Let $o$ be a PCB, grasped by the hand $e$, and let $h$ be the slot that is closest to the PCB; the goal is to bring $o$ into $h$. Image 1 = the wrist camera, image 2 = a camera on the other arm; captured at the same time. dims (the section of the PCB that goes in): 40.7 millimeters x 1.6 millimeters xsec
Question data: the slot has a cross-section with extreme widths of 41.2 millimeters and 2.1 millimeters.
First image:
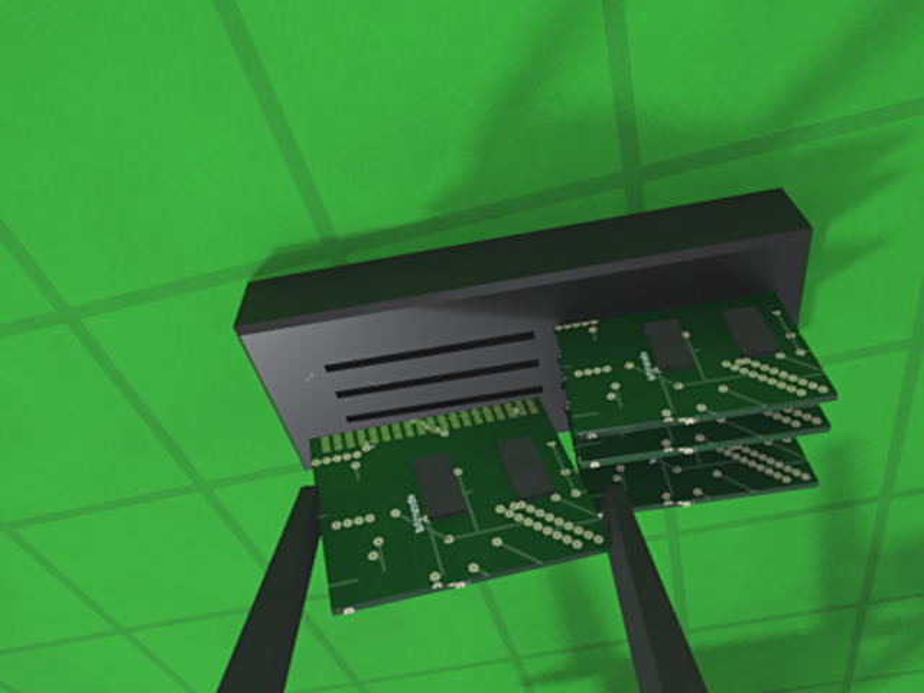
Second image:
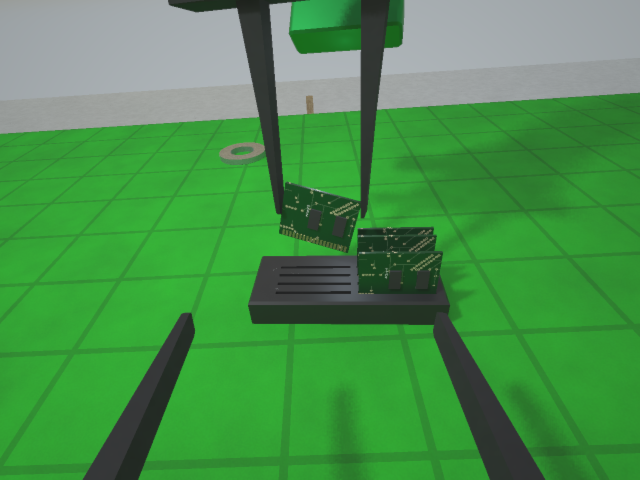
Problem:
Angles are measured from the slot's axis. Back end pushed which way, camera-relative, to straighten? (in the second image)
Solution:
Away from the camera.

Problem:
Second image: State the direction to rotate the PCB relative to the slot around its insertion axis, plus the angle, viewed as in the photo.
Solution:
counterclockwise, 11°

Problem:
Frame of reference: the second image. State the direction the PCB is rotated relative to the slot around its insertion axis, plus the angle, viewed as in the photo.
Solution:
clockwise, 11°

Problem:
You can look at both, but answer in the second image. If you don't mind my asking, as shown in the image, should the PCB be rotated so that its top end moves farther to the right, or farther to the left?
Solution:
Its top end should move 13° farther to the left.
